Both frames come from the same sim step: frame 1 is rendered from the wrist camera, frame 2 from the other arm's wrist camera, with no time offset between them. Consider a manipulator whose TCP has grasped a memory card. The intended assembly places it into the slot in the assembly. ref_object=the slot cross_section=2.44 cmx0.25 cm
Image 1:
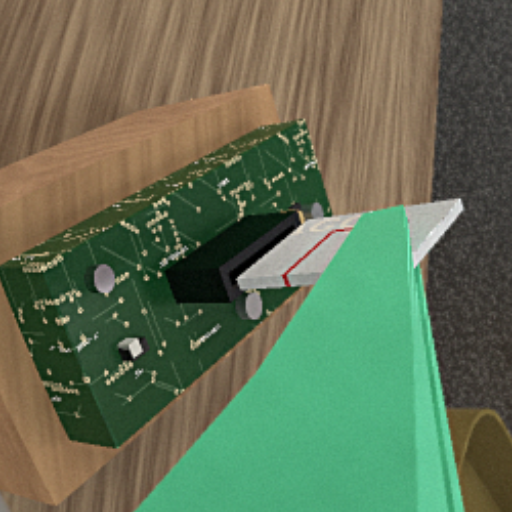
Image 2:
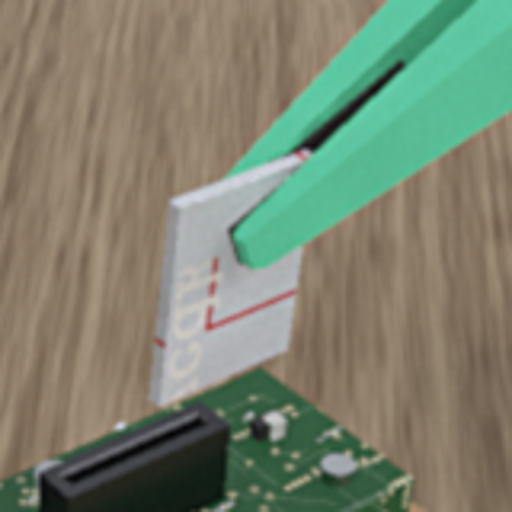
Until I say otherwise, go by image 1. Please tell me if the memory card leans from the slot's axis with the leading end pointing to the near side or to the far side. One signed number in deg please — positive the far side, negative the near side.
+2
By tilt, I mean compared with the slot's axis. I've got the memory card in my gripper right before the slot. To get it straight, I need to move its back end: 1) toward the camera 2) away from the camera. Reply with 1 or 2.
2
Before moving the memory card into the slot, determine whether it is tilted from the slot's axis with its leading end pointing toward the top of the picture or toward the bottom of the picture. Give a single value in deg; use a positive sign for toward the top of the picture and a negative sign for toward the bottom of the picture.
-1
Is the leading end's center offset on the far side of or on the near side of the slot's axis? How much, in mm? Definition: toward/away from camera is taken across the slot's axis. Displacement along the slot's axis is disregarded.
11.6 mm to the near side
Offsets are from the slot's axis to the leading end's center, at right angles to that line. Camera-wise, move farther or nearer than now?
Farther
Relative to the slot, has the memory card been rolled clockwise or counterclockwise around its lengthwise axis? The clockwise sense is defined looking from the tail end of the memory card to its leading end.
Counterclockwise
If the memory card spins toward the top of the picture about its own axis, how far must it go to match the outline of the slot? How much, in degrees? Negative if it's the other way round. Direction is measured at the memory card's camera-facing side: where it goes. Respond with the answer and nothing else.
+2
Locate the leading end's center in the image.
(275, 252)
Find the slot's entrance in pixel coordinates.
(266, 253)
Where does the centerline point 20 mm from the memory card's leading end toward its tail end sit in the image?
(371, 242)
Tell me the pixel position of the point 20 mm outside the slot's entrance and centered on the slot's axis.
(353, 246)
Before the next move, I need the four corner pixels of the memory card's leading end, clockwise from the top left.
(235, 278), (306, 219), (310, 229), (239, 289)
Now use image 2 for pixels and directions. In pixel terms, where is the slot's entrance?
(137, 447)
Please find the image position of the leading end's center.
(219, 375)
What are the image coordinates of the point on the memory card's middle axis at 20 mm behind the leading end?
(234, 254)
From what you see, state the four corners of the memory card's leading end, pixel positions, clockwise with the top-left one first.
(149, 400), (277, 343), (287, 350), (159, 408)
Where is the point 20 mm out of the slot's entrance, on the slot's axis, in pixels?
(142, 330)
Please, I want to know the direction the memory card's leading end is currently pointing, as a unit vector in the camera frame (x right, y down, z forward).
[-0.10, 0.79, 0.60]
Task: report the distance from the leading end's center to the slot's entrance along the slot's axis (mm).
10.7
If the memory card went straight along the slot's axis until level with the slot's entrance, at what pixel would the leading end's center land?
(215, 435)
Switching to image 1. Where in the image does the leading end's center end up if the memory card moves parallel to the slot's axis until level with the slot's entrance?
(228, 256)
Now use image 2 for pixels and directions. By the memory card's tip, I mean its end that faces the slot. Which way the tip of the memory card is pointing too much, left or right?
It points too much to the left.
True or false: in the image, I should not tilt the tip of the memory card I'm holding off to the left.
True
